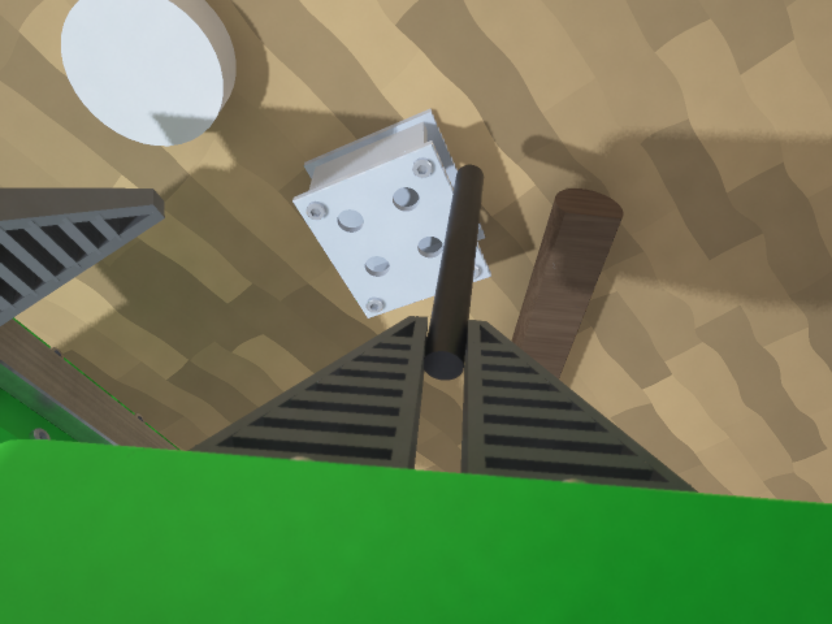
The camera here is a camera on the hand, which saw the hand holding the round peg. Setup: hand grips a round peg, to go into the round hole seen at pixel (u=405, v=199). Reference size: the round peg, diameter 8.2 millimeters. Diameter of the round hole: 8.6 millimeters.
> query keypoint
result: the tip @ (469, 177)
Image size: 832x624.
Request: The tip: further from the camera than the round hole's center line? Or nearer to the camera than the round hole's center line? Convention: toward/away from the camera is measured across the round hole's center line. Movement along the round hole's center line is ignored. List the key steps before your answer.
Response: Tip at (469, 177), round hole at (405, 199)
Gap along the axis ≈ 6.6 mm
Pushed straight in, it lands at (468, 167)
Its miss has a component of 28.7 px nearer to the camera
Scale that way ≈ 2.93 px/mm
Offset = 28.7 / 2.93 = 9.8 mm
Answer: Nearer
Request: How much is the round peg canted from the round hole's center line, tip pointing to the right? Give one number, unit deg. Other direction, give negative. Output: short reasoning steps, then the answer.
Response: Tip at (469, 177)
50 mm back along its center line: (455, 280)
If it were straight, that would be at (484, 279)
The difference has a component of 28.9 px to the left
At about 4.33 px/mm, that's 28.9 / 4.33 = 6.7 mm
Its rear end leans asin(6.7 / 50) = 8° that way, so its tip points to the right
Answer: +8
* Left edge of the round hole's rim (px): (392, 200)
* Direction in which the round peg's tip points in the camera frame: [0.13, -0.65, 0.75]
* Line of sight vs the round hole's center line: 29°
